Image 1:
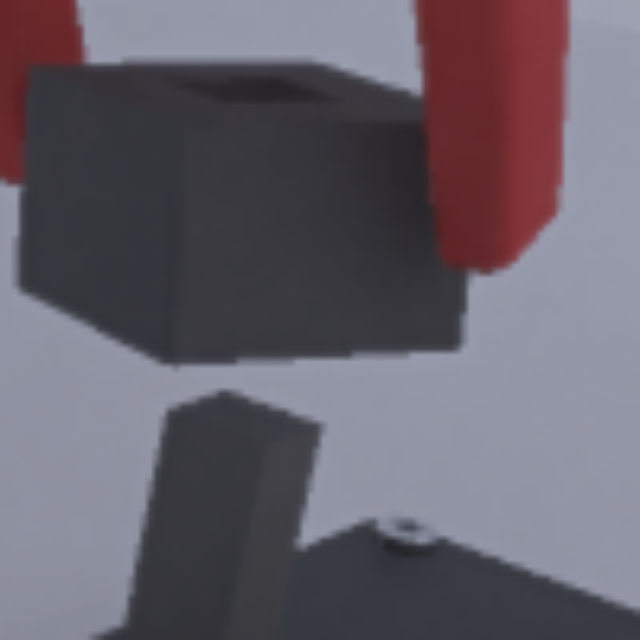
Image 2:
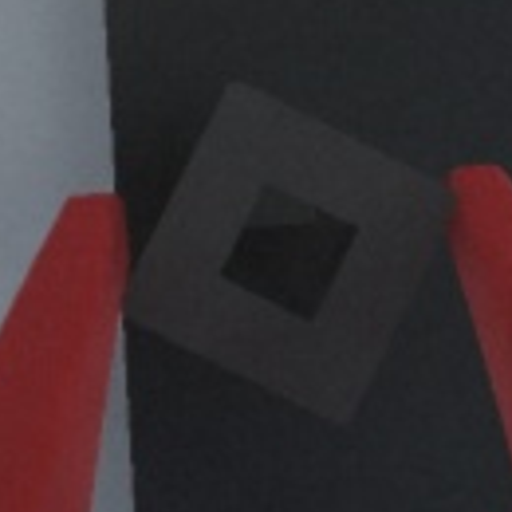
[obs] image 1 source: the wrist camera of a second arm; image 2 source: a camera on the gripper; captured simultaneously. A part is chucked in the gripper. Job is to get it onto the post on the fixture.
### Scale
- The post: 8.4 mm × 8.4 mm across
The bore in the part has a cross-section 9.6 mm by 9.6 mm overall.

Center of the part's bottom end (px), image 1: (233, 318)
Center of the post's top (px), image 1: (245, 416)
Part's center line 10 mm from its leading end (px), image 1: (245, 177)
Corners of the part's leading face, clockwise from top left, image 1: (8, 287), (293, 275), (468, 351), (164, 368)
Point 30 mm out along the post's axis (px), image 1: (330, 7)
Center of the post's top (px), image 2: (275, 186)
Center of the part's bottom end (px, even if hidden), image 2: (288, 236)
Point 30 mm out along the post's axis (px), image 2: (316, 198)
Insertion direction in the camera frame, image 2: [-0.15, 0.08, 0.99]
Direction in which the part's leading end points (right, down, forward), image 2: [-0.03, 0.07, 1.00]
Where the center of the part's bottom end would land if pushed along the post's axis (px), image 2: (278, 231)
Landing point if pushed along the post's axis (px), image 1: (211, 428)

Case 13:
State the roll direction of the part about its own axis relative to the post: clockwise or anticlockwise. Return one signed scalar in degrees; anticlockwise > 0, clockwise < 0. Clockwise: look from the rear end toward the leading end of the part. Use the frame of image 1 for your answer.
-31

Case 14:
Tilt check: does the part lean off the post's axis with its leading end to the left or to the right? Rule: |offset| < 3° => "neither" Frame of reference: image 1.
Right

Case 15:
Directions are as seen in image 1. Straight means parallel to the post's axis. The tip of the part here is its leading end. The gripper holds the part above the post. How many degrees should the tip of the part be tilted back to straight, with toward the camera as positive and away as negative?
-3°

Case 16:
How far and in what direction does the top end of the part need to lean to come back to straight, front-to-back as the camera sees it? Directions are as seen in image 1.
3° toward the camera

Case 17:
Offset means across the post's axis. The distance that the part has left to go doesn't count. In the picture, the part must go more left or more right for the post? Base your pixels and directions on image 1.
More right

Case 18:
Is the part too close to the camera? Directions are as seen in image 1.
Yes.

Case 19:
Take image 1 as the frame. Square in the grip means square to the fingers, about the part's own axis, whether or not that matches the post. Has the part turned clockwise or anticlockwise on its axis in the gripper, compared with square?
Clockwise
